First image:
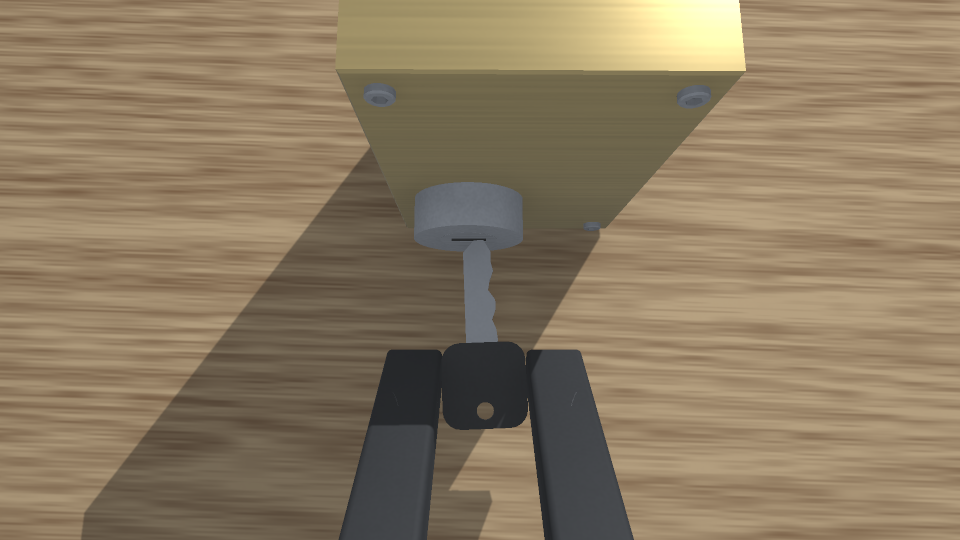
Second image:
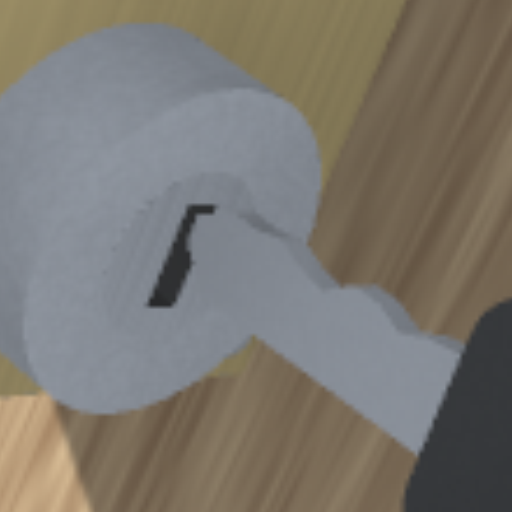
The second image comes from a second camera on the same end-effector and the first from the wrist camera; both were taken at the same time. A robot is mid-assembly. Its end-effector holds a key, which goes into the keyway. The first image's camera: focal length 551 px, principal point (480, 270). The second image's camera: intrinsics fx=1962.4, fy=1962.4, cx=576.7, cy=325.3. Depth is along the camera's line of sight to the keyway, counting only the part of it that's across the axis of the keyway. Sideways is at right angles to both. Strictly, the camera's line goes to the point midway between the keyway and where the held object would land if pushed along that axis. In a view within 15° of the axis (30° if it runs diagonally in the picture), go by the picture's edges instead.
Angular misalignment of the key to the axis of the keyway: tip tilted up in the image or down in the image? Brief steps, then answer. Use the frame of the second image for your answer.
Tip at (204, 227)
20 mm back along its center line: (401, 368)
If it were straight, that would be at (399, 377)
The difference has a component of 8.7 px up in the image
At about 15.07 px/mm, that's 8.7 / 15.07 = 0.6 mm
Its rear end leans asin(0.6 / 20) = 2° that way, so its tip points down in the image
Final answer: down

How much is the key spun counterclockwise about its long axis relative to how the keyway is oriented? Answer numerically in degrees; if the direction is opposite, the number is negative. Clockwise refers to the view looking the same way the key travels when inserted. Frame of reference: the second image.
+1

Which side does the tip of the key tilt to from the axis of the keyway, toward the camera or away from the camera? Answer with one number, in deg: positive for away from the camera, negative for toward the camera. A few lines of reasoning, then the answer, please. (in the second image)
Tip at (204, 227)
20 mm back along its center line: (401, 368)
If it were straight, that would be at (399, 377)
The difference has a component of 4.5 px toward the camera
At about 7.32 px/mm, that's 4.5 / 7.32 = 0.6 mm
Its rear end leans asin(0.6 / 20) = 2° that way, so its tip points away from the camera
Final answer: +2
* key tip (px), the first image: (478, 241)
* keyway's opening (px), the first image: (468, 239)
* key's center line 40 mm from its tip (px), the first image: (485, 408)
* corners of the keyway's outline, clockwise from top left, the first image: (451, 238), (486, 238), (485, 241), (451, 241)
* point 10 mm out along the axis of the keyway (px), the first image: (468, 279)
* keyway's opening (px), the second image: (181, 256)
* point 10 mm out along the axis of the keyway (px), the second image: (274, 329)
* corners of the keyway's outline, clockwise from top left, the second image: (188, 204), (217, 204), (174, 306), (145, 307)
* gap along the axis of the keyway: 0.2 mm
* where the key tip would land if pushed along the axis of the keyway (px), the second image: (202, 226)
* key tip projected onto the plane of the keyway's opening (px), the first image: (478, 240)

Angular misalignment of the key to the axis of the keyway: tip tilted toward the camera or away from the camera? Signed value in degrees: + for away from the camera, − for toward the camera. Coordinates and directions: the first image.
+1
